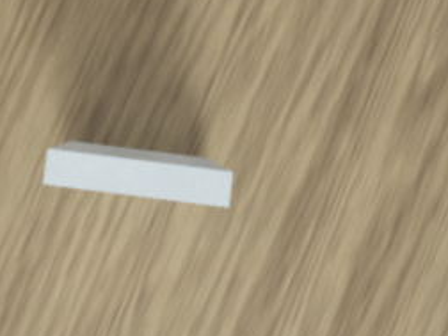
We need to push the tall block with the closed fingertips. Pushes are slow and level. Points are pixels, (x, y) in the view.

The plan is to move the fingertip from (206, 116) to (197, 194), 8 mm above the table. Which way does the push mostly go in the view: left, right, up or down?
down

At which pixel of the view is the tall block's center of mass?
(137, 169)

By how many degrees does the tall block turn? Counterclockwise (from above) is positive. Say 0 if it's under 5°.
-31
